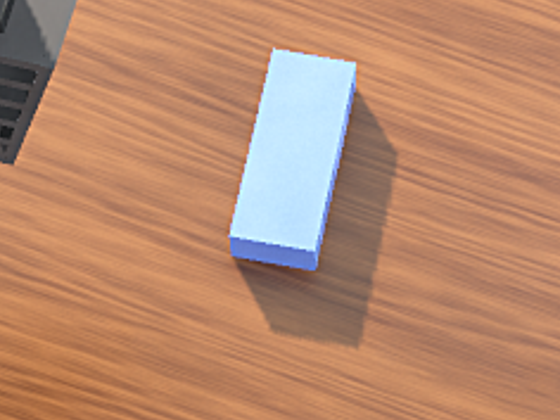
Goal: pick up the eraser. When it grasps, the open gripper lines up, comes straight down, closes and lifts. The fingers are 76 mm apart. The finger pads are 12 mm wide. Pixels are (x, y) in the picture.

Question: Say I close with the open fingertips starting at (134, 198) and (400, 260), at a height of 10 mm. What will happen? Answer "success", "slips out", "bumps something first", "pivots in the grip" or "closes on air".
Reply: success
